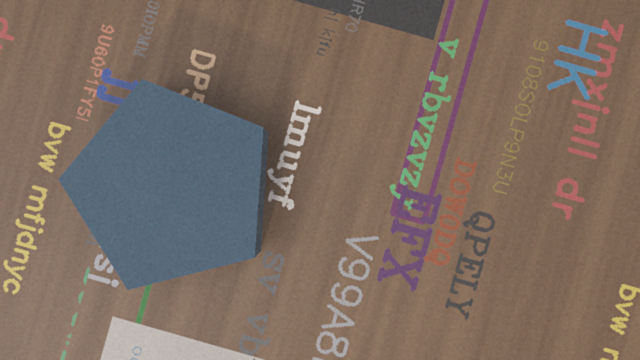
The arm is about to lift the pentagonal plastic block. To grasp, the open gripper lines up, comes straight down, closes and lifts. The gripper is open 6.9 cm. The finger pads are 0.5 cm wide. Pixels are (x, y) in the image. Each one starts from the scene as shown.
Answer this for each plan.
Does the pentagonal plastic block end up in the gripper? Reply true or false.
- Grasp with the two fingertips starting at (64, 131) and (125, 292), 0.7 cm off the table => false
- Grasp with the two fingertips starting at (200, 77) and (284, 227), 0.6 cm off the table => false
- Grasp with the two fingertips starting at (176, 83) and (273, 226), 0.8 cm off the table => false
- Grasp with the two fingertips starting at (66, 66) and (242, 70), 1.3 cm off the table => false
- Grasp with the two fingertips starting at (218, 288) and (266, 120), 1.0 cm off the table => true
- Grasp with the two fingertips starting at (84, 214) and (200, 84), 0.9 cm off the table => true
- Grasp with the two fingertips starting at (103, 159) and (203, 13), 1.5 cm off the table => false
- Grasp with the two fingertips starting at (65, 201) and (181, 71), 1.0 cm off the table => true
